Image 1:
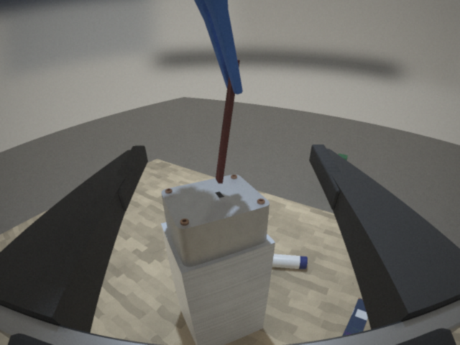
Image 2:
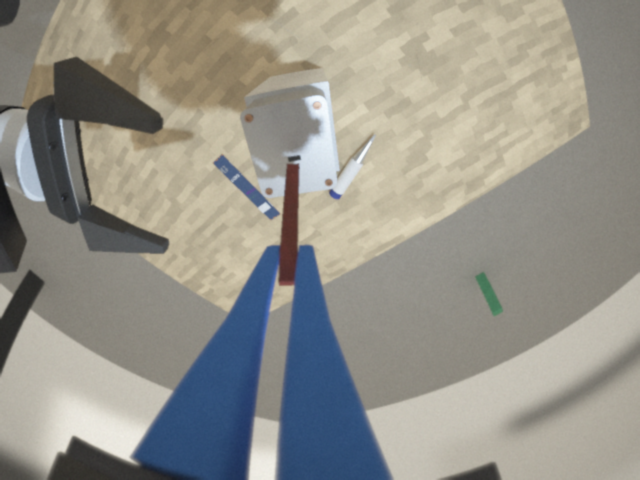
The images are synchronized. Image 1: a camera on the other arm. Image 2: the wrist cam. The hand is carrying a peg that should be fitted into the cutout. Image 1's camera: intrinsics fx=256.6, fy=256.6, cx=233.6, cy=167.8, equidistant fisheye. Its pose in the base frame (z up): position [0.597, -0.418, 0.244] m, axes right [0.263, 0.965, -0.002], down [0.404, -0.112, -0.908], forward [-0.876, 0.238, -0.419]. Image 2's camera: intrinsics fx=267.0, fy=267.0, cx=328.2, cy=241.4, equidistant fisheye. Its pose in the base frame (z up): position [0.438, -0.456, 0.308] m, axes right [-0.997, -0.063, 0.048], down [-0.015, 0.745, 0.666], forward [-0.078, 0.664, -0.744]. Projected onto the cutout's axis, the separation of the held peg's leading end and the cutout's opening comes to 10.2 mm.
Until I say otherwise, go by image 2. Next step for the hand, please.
Tilt the peg's back end 3 deg left and 8 deg closer to the camera, pivoting on its tip. Turn it 8 deg counterclockwise, as seen from its back end. Then guide it straight in.
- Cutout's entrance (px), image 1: [219, 194]
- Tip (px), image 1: [219, 181]
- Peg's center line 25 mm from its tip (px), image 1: [223, 145]
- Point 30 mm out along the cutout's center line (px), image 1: [218, 153]
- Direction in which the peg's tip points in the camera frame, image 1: [-0.14, 0.92, 0.35]
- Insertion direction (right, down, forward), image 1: [0.00, 0.91, 0.42]
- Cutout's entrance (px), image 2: [294, 158]
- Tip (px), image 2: [293, 165]
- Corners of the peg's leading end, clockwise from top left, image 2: [286, 163], [299, 162], [299, 167], [287, 167]
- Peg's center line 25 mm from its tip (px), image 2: [291, 192]
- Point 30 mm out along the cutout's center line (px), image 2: [291, 181]
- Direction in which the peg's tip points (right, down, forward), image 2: [-0.06, -0.77, 0.63]
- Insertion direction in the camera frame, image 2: [-0.05, -0.67, 0.74]
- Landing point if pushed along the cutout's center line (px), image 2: [294, 158]
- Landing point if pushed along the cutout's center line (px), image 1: [219, 194]
